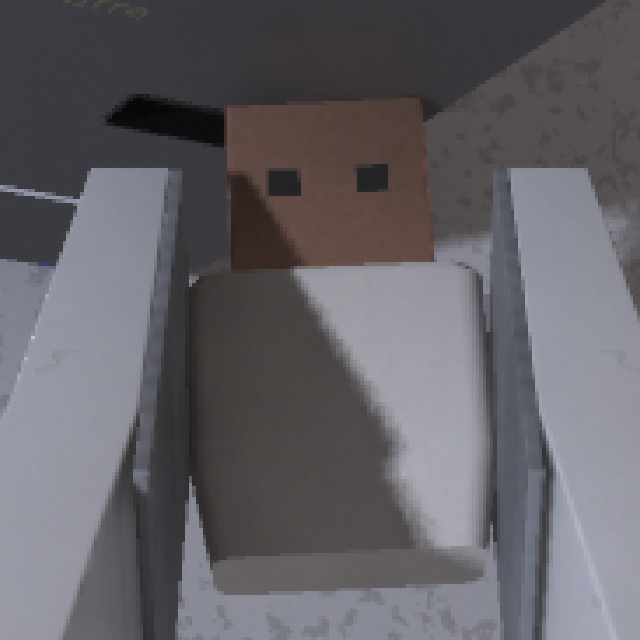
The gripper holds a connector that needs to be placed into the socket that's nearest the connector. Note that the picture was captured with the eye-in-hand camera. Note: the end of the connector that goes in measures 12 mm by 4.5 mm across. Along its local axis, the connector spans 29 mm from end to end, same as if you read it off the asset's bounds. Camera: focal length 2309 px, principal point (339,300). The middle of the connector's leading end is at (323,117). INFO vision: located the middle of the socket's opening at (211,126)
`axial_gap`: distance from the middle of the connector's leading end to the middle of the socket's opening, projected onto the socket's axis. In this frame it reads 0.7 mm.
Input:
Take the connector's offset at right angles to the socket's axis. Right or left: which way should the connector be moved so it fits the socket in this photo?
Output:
left
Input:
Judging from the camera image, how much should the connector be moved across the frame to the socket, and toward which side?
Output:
7 mm toward the left
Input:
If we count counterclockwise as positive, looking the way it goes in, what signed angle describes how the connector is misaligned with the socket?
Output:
28°
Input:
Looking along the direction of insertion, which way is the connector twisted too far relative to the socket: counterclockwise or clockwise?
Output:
counterclockwise
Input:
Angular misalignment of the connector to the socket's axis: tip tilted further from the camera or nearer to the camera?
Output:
Further
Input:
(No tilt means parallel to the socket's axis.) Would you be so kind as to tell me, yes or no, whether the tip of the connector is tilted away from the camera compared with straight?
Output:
Yes
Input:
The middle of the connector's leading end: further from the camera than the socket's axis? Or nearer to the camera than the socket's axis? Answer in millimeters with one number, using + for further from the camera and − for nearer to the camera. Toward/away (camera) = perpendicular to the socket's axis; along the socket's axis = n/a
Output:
-3
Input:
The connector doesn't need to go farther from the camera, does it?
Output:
Yes, it does.
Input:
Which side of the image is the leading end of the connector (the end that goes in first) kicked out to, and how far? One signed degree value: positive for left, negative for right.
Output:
3°
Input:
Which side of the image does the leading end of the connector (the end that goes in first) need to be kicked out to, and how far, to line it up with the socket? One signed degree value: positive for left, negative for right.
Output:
-3°
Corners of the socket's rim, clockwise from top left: (104,122), (136,94), (316,131), (281,156)
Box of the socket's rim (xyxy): [104, 94, 316, 156]
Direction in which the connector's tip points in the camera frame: [-0.05, -0.90, 0.44]
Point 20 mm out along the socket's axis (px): (205,434)
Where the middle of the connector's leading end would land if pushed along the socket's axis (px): (323,106)
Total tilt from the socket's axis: 9°
